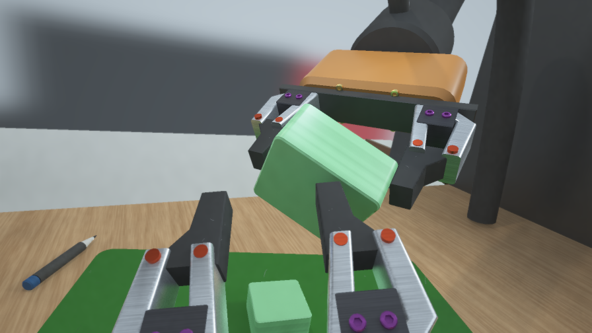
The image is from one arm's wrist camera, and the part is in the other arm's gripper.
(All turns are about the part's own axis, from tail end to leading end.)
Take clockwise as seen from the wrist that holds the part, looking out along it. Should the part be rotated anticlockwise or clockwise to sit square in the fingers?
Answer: Clockwise
